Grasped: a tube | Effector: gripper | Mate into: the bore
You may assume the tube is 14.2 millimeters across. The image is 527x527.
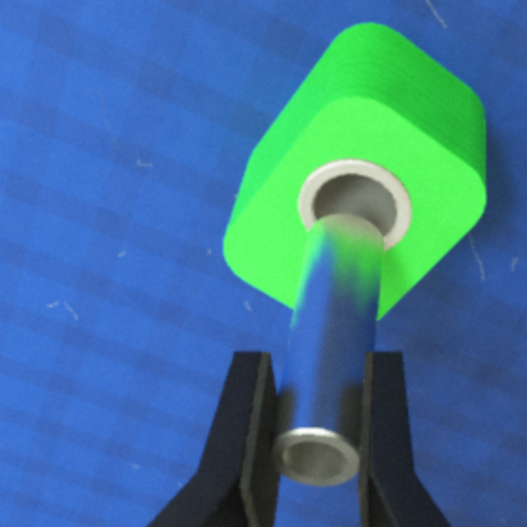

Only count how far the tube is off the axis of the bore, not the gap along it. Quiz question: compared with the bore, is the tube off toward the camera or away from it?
Away from it
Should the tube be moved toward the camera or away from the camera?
toward the camera
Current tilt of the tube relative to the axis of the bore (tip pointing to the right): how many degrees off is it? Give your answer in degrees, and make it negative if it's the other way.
-1
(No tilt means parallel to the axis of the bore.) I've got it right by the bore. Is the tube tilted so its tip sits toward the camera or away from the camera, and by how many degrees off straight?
Tip toward the camera, 4°
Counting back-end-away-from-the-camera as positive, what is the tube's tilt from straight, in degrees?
4 degrees
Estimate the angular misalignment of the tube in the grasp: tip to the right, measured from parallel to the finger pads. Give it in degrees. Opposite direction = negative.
2
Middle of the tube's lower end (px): [345, 244]
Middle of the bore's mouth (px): [355, 212]
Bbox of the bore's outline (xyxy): [313, 175, 396, 246]
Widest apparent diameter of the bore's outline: 84 px
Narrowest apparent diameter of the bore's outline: 70 px
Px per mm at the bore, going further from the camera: 4.6
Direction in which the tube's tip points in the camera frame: [0.04, -0.77, 0.63]
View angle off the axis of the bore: 35°
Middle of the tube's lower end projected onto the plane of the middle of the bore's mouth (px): [347, 234]
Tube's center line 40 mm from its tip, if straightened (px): [319, 403]
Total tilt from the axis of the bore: 4°
